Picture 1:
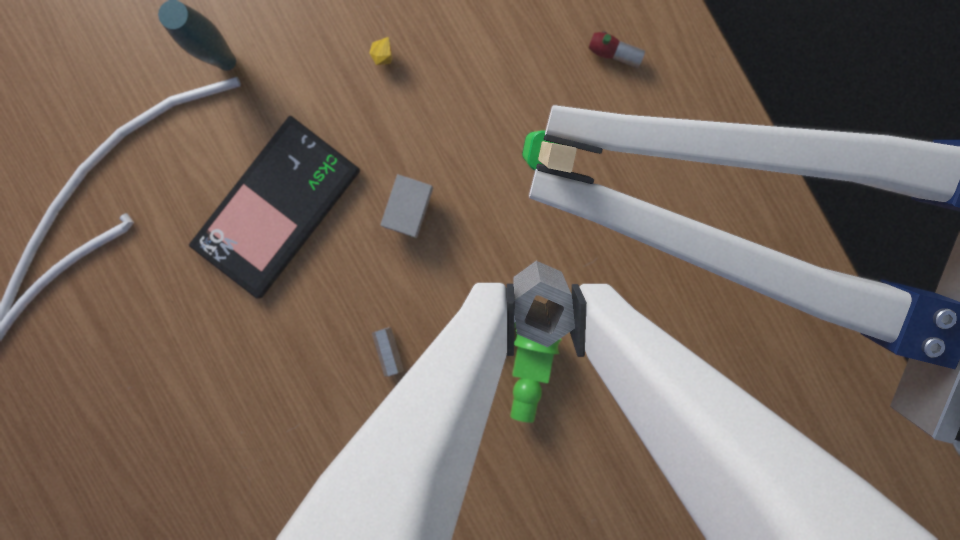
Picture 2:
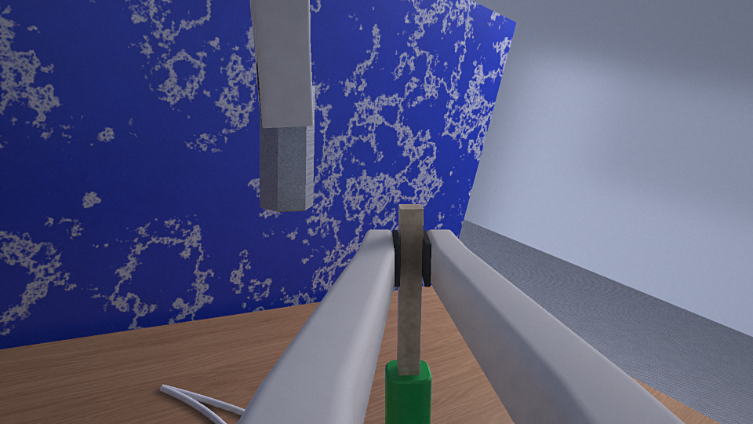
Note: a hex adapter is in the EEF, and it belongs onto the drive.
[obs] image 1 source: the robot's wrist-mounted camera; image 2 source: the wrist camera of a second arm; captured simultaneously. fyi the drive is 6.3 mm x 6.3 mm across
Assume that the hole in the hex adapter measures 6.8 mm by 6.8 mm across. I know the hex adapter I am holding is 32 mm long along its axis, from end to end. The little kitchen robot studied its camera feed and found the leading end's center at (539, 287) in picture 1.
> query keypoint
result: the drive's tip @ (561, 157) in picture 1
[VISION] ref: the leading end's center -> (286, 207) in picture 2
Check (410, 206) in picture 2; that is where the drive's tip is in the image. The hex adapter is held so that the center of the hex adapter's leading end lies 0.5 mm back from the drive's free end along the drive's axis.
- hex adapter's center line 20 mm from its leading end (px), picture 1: (542, 303)
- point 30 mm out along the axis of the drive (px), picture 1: (573, 162)
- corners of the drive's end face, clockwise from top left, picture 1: (552, 142), (577, 147), (571, 172), (546, 167)
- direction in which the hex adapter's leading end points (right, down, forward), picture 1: [0.05, -0.15, 0.99]
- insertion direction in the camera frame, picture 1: [0.04, -0.20, 0.98]
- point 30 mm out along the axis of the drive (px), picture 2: (412, 95)
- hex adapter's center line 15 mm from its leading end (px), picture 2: (287, 151)
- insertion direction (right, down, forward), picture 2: [0.00, 0.97, 0.23]
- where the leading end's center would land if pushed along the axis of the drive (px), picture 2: (287, 208)
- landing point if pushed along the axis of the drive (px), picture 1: (539, 287)
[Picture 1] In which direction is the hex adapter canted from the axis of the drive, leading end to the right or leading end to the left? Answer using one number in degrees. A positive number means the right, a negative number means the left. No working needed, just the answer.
1
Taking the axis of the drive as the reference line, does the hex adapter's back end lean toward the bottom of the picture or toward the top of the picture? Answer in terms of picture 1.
up
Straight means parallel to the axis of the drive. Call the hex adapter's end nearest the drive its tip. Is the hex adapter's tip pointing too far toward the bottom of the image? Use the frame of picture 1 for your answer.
Yes
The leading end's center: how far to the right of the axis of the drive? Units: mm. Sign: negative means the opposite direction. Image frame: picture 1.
-5.2
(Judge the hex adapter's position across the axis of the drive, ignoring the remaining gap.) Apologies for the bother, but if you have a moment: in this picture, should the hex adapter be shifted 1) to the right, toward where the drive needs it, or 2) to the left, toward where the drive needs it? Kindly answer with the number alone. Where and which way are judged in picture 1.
1
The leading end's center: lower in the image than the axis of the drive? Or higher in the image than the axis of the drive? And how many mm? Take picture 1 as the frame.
33.5 mm lower
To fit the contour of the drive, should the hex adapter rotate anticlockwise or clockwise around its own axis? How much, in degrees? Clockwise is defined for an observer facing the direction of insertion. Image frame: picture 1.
12° anticlockwise
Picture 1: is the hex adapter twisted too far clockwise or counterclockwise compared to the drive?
clockwise
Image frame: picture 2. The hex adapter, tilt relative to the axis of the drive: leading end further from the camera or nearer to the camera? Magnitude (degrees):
1° nearer
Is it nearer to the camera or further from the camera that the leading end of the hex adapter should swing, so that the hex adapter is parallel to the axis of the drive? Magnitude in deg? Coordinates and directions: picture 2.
1° further
